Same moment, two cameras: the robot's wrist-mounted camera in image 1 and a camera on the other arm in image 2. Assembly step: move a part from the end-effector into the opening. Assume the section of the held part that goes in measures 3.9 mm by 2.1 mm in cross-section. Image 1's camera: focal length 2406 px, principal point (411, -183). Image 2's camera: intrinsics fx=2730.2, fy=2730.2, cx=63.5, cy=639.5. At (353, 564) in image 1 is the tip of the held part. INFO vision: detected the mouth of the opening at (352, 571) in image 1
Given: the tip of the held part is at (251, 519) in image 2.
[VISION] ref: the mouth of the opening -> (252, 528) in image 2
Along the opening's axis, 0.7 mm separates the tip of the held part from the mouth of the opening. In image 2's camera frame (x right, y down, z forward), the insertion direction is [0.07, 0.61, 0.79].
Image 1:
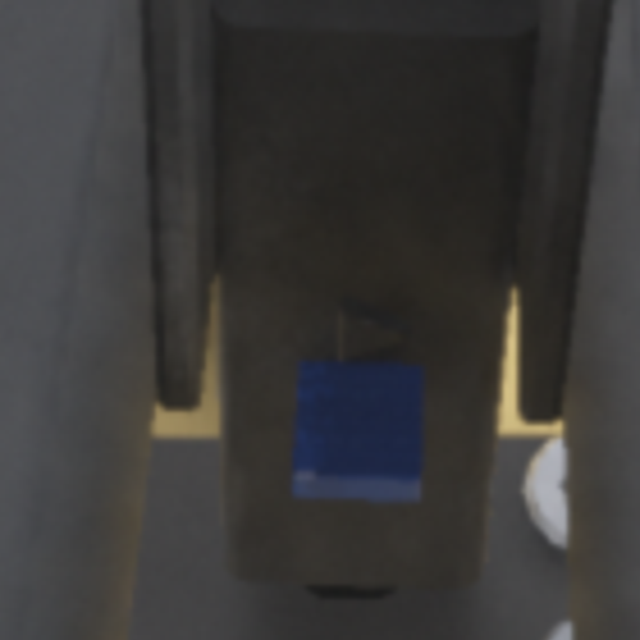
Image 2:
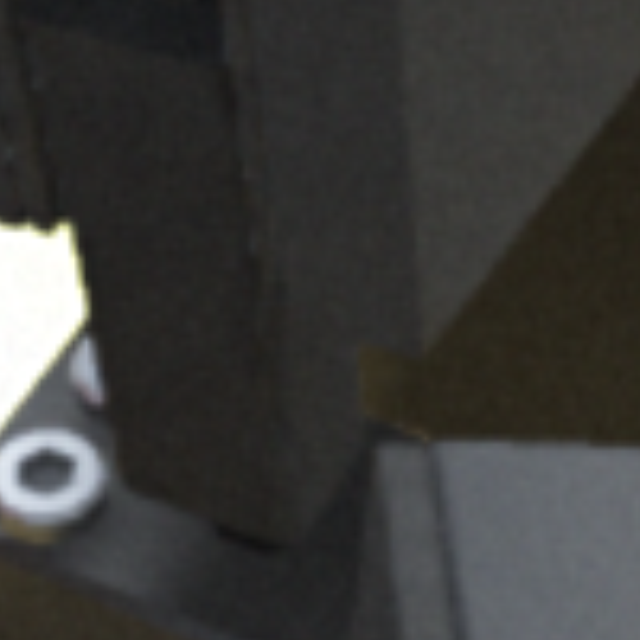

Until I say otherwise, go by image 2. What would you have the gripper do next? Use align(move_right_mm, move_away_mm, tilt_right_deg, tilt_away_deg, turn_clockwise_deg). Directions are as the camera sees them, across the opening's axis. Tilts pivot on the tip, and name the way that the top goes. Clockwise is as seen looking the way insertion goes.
align(0.0, -0.1, 5, 0, 0)
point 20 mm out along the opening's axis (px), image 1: (328, 284)
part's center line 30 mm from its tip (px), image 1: (373, 70)
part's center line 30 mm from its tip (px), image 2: (185, 88)
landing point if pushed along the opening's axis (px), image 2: (251, 527)
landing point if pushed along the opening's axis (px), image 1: (353, 573)
